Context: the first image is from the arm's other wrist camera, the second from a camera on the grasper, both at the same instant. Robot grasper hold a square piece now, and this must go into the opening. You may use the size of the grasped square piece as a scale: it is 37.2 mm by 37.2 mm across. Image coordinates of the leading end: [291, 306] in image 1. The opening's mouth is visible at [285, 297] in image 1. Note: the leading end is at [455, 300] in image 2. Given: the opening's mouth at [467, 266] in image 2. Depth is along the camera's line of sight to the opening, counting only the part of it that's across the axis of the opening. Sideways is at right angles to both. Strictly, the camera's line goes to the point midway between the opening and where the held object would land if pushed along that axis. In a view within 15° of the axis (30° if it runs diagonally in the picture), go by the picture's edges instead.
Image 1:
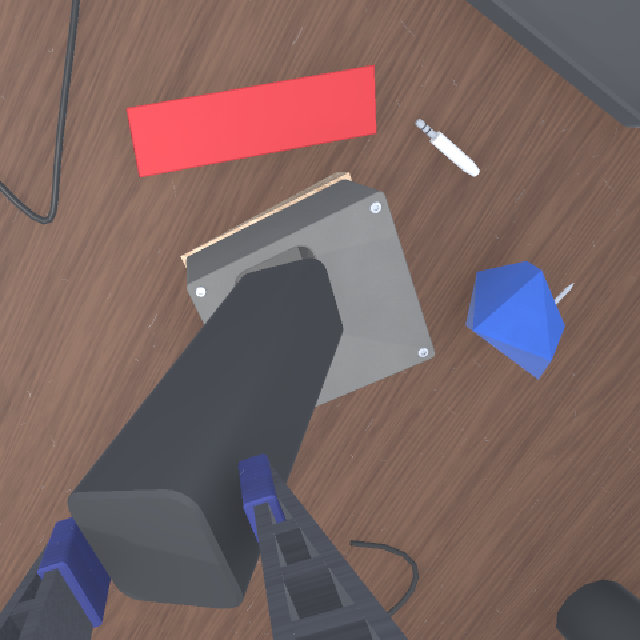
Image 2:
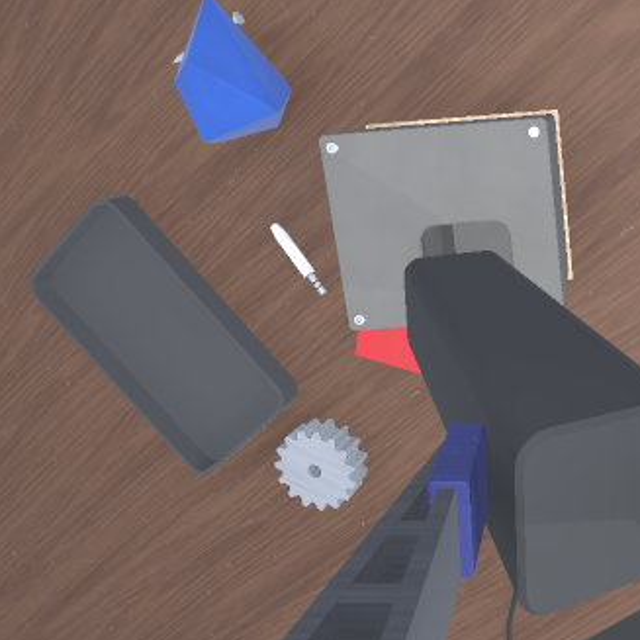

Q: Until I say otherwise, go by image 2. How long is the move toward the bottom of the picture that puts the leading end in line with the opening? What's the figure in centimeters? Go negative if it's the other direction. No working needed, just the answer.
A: -0.50
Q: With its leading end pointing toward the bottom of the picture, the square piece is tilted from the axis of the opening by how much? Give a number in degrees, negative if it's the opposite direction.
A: 1
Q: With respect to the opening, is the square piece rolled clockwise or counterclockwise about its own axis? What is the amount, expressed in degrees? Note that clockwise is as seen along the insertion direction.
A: 5 degrees clockwise
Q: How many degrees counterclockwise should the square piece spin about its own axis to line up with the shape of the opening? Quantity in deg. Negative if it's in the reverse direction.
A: 5
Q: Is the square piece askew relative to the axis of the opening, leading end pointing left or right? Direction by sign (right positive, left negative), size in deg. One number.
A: -25
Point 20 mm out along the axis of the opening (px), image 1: [292, 310]
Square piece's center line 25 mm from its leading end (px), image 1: [274, 335]
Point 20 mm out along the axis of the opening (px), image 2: [457, 280]
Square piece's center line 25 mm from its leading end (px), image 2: [471, 321]
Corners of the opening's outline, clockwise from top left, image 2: [418, 227], [507, 220], [516, 305], [430, 311]
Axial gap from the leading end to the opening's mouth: 2.87 cm
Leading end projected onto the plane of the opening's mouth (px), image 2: [470, 278]
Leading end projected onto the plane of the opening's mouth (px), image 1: [280, 287]
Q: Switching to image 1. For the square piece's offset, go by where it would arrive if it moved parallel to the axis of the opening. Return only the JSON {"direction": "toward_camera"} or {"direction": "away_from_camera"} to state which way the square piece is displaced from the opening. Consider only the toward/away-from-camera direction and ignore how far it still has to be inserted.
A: {"direction": "toward_camera"}
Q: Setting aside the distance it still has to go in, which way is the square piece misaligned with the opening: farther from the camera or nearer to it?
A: Nearer
